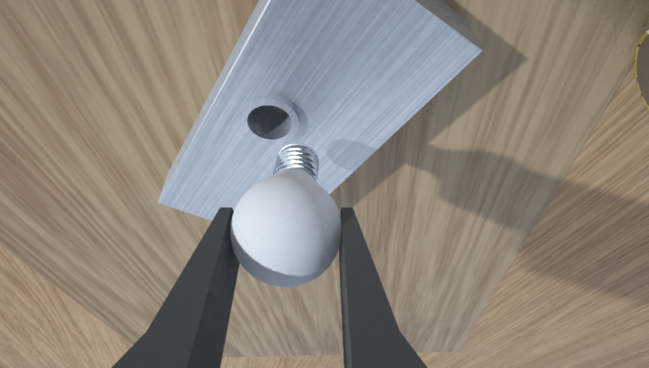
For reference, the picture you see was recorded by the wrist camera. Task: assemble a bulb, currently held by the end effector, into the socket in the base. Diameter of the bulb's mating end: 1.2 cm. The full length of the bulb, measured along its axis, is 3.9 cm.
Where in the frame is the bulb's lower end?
[298, 159]
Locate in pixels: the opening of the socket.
[269, 123]
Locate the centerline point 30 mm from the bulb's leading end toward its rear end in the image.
[285, 240]
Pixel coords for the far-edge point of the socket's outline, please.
[268, 139]
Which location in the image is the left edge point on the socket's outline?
[247, 120]
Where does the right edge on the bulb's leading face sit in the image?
[318, 162]
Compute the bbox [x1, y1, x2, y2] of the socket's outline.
[247, 105, 291, 139]
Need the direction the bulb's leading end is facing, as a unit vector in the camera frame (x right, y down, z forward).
[0.05, -0.64, 0.77]
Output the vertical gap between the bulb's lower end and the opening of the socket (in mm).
8.5 mm
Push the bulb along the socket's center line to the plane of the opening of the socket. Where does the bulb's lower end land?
[299, 138]
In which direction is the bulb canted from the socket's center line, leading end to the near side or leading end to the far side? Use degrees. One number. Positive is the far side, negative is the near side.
9
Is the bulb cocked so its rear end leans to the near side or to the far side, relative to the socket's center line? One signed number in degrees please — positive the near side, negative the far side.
9
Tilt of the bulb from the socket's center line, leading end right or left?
right
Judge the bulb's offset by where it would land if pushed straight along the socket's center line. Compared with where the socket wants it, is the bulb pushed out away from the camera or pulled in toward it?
Pushed out
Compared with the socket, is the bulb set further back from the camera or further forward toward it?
Further back
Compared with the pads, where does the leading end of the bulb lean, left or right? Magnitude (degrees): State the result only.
right, 3 degrees
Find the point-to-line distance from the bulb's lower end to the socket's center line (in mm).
9.9 mm
